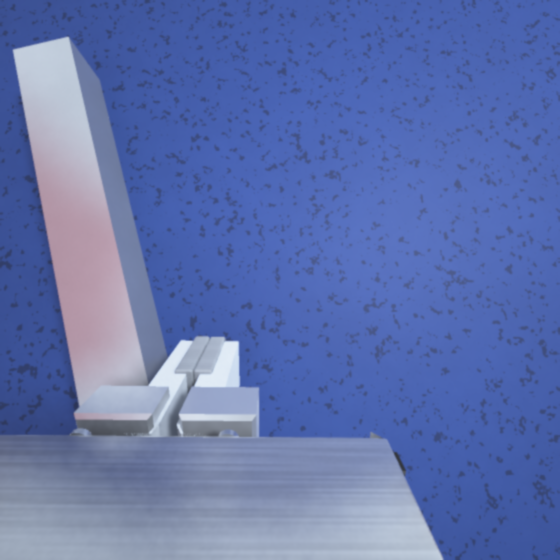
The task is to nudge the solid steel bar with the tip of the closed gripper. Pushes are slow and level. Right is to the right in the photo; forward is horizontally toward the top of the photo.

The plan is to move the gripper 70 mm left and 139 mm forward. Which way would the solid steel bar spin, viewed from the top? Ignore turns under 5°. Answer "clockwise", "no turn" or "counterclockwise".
no turn
